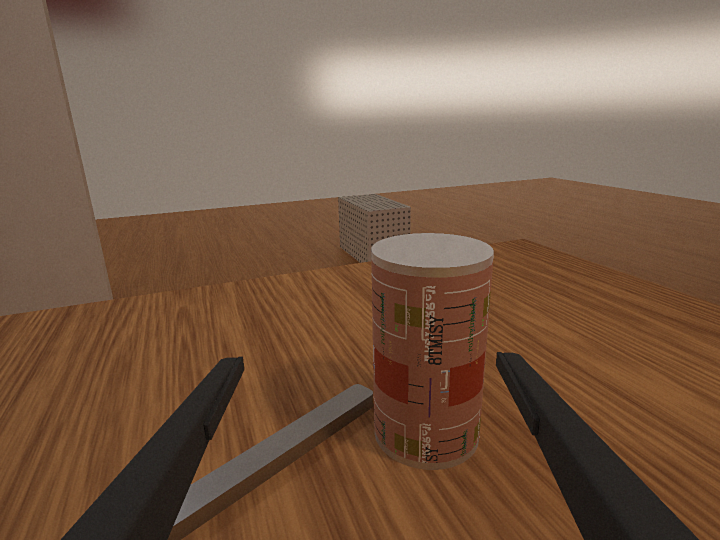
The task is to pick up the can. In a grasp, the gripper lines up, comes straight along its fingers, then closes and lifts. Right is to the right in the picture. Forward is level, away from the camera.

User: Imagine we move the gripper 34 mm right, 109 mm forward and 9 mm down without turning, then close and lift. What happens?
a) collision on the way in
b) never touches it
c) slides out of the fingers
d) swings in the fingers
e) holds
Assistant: e

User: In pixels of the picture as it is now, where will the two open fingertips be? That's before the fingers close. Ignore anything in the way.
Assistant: (357, 269) and (498, 266)

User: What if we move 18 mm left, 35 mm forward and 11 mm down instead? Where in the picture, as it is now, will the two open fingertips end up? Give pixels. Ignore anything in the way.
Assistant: (222, 340) and (420, 336)

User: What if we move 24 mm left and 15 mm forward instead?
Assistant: (184, 340) and (410, 336)

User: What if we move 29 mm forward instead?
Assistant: (263, 320) and (472, 316)

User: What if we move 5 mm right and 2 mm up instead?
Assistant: (259, 356) and (512, 352)

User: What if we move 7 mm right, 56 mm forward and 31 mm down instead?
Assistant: (298, 357) and (469, 354)

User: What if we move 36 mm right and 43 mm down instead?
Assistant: (365, 473) and (594, 470)

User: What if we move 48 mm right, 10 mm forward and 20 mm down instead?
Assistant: (400, 394) and (627, 391)
